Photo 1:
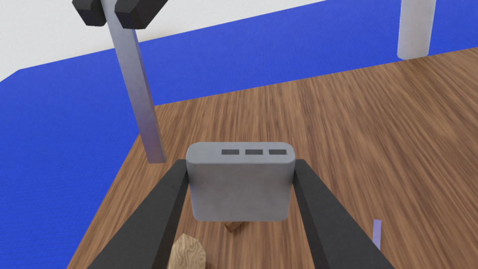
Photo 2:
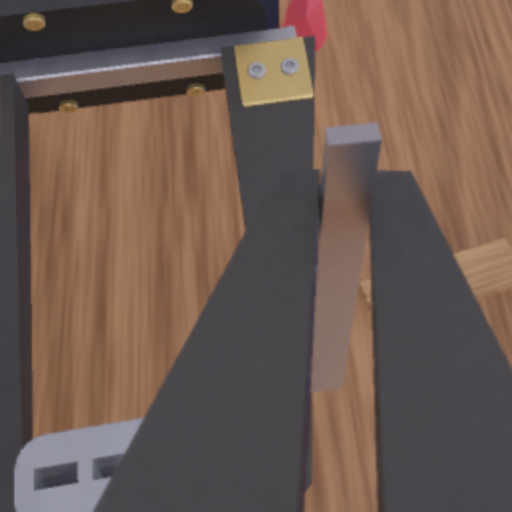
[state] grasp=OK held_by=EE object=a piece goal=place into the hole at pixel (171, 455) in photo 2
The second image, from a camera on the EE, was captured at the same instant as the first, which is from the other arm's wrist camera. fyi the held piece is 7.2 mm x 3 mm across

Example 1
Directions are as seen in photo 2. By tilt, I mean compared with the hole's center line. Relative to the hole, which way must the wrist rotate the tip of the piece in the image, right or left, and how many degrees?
Right, 3 degrees
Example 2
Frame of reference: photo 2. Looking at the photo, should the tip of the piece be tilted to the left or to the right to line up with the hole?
To the right.
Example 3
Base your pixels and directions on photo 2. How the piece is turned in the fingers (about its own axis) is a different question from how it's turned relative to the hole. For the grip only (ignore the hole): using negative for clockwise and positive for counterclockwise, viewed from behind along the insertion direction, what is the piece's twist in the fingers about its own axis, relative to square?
11°
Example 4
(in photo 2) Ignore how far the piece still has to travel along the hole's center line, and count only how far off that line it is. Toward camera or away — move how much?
8 mm toward the camera.
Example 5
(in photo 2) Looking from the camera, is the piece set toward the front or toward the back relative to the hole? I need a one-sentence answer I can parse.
It is set toward the back.
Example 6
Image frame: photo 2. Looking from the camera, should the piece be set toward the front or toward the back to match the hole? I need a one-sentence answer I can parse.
It should be set toward the front.
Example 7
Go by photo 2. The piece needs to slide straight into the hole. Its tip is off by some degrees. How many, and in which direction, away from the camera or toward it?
2 degrees, toward the camera.
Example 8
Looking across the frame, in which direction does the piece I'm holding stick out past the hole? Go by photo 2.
To the right.
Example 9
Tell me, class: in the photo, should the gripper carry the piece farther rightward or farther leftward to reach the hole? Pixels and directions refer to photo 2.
It should carry it farther leftward.
